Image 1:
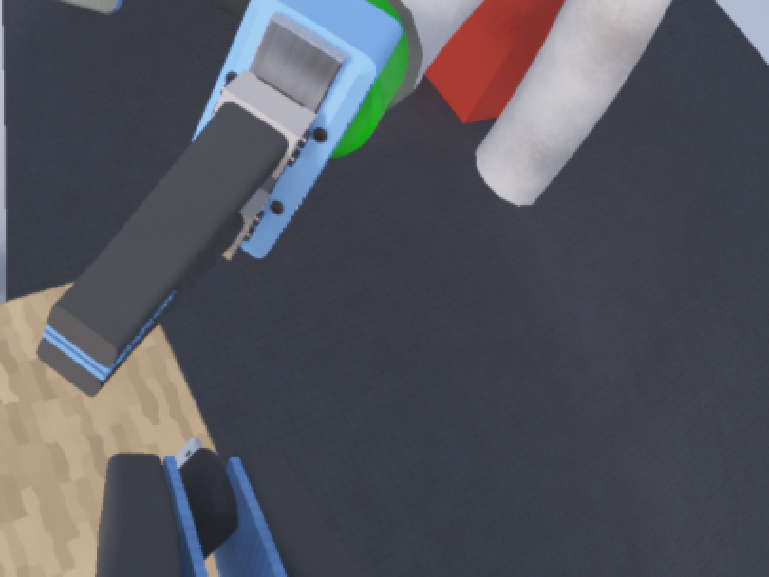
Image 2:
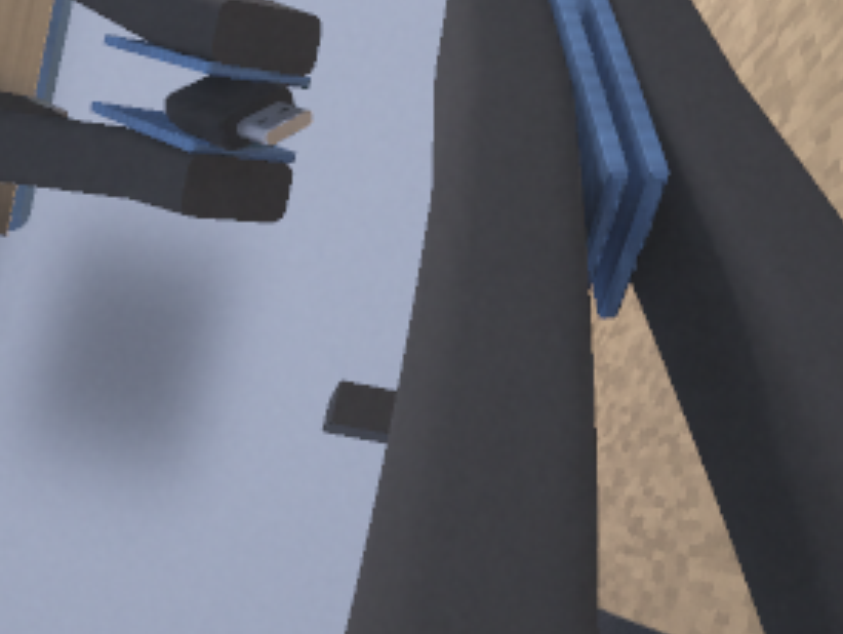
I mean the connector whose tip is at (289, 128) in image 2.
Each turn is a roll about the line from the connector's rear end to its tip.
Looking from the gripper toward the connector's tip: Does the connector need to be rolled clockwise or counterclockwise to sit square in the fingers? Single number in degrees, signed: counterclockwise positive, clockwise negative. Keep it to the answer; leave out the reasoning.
+31
